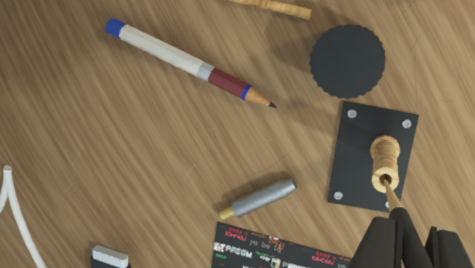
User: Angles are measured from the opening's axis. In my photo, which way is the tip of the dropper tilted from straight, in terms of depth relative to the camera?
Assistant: Away from the camera
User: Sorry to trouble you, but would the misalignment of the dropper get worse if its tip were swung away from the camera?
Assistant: Yes
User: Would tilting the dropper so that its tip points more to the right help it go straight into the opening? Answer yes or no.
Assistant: yes
